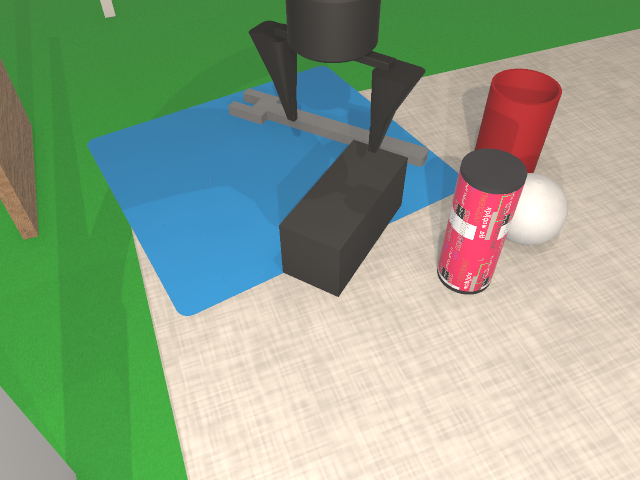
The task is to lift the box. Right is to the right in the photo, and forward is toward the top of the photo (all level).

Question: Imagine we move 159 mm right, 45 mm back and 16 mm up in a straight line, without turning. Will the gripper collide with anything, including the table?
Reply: No
